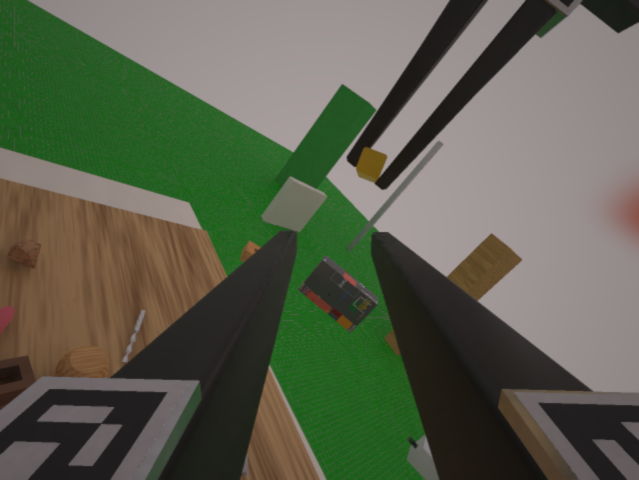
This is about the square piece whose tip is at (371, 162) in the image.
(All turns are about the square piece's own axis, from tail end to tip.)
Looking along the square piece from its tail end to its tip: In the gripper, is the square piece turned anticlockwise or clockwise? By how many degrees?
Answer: 18° clockwise

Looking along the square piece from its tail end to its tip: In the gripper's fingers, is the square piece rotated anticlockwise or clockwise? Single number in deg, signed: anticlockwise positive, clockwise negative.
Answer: -18
